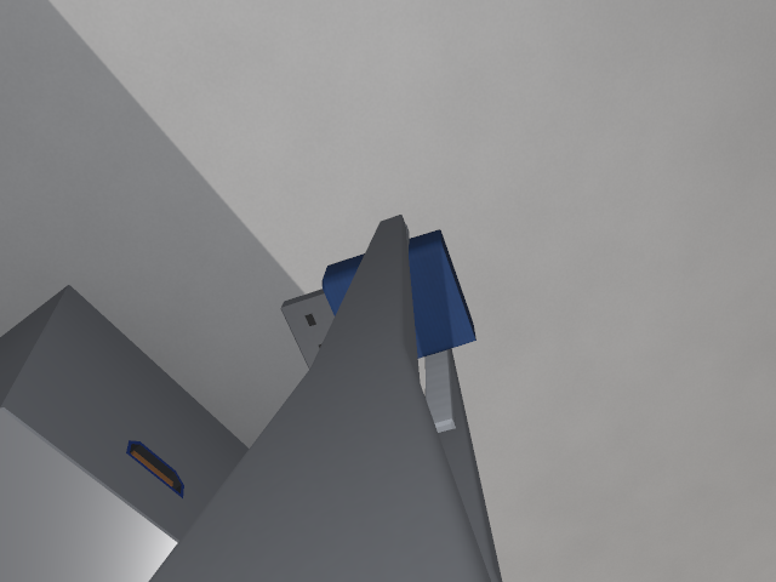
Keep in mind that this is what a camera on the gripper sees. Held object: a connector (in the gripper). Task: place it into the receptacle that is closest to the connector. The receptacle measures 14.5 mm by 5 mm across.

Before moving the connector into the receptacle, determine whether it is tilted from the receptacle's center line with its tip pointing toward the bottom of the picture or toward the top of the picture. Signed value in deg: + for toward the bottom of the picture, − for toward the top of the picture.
-18.5

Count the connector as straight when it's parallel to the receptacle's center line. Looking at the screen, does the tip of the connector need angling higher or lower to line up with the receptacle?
Lower

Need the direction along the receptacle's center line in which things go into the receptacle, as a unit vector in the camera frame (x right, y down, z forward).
[-0.80, 0.60, 0.06]

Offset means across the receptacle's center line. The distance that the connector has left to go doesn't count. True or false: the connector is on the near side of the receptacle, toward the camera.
True

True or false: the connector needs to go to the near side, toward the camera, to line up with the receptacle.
False

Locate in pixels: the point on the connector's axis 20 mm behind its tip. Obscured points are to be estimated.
(400, 303)

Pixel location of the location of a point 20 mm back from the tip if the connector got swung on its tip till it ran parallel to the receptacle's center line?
(385, 270)

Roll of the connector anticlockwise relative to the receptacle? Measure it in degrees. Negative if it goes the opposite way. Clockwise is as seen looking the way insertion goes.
-7.5

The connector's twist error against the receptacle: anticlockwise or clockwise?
The twist error is clockwise.

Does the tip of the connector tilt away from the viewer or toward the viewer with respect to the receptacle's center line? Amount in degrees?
Away, 7.5°

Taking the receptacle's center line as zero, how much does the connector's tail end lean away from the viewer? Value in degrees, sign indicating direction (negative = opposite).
-7.5

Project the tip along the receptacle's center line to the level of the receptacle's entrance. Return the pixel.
(117, 470)

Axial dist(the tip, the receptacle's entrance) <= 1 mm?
No

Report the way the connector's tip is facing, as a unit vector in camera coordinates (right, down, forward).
[-0.94, 0.30, 0.18]

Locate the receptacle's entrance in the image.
(156, 466)

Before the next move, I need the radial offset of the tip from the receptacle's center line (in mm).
13.2 mm
